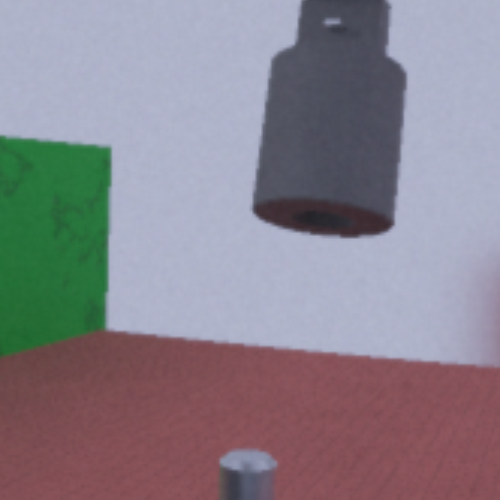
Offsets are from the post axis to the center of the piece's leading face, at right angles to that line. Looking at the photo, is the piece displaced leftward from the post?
No
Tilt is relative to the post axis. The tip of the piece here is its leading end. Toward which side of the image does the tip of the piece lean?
Left
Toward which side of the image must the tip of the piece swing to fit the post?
Right
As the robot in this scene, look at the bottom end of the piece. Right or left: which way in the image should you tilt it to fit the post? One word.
right
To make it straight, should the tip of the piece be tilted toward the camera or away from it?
The tip should be tilted 16° away from the camera.
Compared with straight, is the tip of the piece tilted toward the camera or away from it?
The tip is tilted 16° toward the camera.
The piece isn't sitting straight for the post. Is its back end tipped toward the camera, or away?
Away
